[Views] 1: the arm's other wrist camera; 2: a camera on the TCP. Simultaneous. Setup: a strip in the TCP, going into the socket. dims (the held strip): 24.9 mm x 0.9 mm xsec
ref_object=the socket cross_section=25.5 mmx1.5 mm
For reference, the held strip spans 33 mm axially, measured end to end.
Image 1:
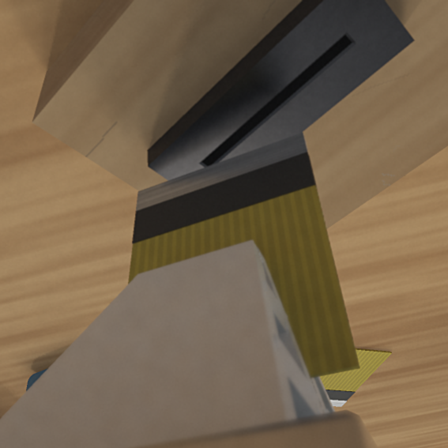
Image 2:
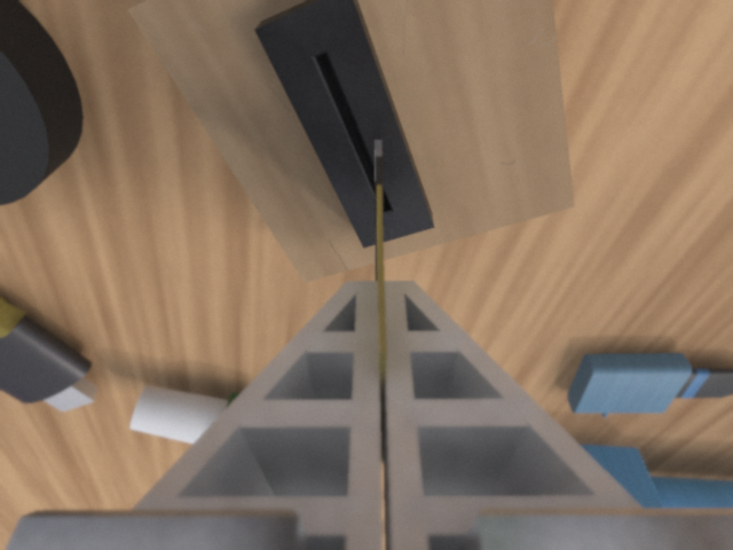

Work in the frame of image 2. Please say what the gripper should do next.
Tilt the strip's tail end 6° nearer to the camera, pivoting on its leading end. Turn it 20° anticlockwise, as seen from its tail end. Shift the strip 3.5 mm to the left and 9.6 mm nearer to the camera. Then slide it straight in.
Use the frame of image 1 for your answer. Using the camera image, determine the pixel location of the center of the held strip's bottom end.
(217, 165)
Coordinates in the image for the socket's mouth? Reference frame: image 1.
(271, 108)
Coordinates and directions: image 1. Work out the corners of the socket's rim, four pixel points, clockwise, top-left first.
(201, 163), (346, 35), (353, 43), (209, 168)
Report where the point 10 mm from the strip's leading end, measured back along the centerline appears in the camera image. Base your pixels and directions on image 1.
(219, 217)
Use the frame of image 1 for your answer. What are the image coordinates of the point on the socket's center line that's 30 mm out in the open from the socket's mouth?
(334, 277)
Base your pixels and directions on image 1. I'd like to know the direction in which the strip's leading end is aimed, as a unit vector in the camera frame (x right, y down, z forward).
[0.00, -0.73, 0.68]
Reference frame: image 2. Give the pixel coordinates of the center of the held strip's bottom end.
(377, 212)
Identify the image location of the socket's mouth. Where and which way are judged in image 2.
(357, 143)
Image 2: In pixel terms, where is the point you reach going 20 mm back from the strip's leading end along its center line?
(379, 316)
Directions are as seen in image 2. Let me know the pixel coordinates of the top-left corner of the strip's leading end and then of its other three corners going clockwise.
(374, 140), (381, 140), (380, 267), (375, 267)
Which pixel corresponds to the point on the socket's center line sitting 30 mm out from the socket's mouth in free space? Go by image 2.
(345, 285)
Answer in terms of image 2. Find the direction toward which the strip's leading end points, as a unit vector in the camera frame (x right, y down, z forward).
[0.00, -0.73, 0.68]
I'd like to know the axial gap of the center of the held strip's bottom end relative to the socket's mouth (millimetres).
3.1
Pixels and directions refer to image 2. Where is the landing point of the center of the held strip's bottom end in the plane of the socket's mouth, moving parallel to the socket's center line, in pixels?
(378, 201)
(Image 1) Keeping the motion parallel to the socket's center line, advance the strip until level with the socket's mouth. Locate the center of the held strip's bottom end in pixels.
(214, 152)
